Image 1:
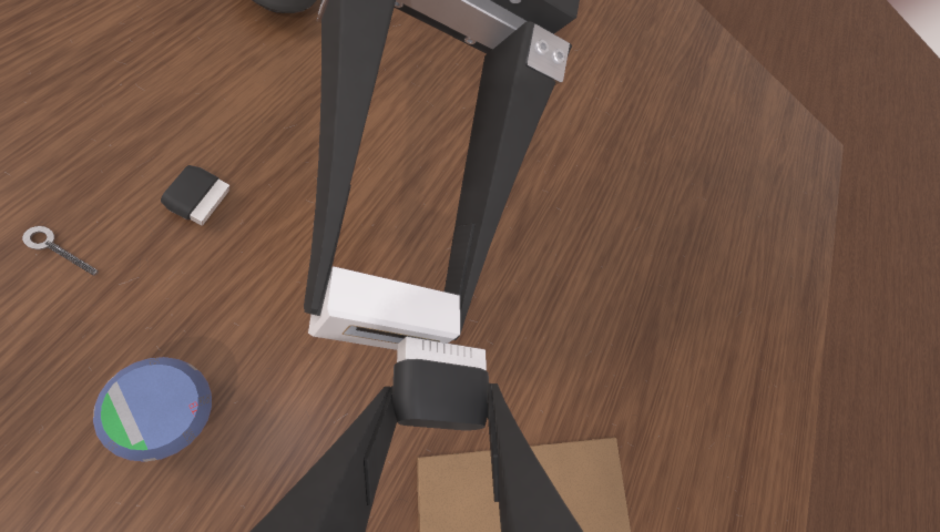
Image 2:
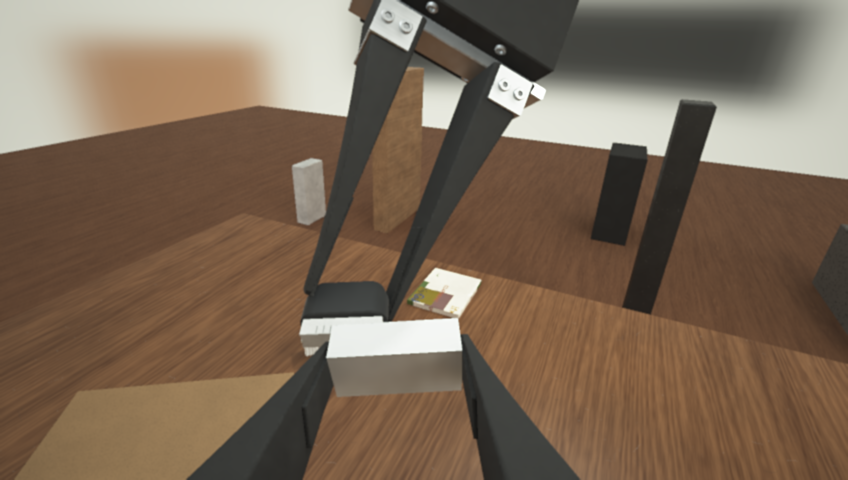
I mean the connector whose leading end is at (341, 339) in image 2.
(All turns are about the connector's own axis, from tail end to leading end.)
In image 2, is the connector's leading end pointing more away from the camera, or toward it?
Toward
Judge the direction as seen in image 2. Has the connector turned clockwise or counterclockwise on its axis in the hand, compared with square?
Counterclockwise
